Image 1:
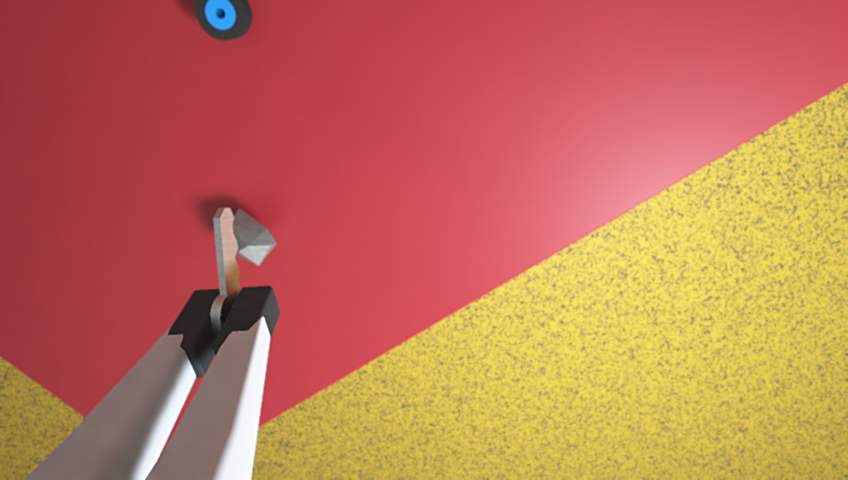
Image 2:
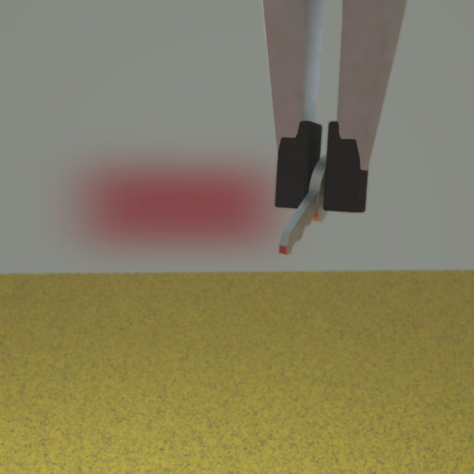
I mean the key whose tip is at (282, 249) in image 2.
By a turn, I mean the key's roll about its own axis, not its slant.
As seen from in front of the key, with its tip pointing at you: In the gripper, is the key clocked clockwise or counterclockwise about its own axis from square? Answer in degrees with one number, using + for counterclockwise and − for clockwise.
-9

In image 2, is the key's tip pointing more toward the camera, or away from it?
toward

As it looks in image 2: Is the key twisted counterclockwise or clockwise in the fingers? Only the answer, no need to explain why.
clockwise

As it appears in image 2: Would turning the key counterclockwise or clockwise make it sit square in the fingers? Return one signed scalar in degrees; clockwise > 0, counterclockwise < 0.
-9
